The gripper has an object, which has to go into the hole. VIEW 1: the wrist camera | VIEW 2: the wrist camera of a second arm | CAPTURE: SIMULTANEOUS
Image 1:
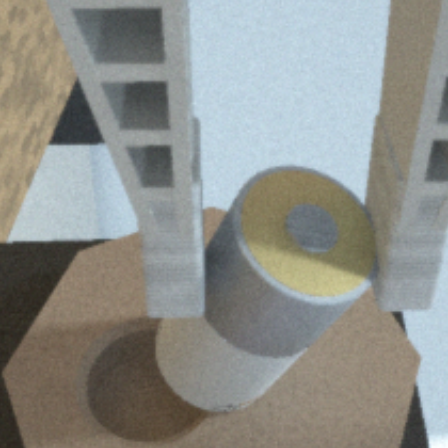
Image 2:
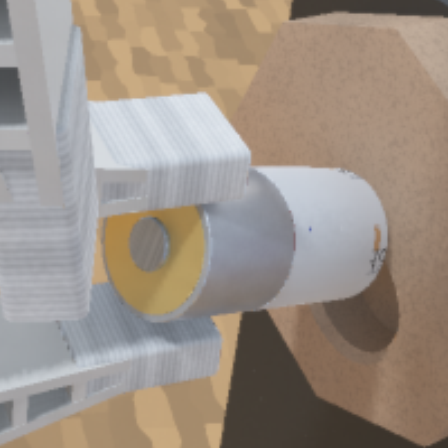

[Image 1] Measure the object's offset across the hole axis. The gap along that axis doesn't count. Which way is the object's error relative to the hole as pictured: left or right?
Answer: Right
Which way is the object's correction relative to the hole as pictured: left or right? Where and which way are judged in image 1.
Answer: Left
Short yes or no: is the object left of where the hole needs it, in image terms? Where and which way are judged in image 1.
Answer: No
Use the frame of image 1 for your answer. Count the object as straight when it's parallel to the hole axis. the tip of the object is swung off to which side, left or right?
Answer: left
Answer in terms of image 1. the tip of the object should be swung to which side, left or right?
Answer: right
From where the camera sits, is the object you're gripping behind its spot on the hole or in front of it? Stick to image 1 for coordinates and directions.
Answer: Behind
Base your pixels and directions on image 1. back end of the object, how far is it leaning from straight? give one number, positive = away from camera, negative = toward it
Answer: -9°
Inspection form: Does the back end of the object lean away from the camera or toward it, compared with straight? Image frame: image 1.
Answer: The back end leans 9° toward the camera.
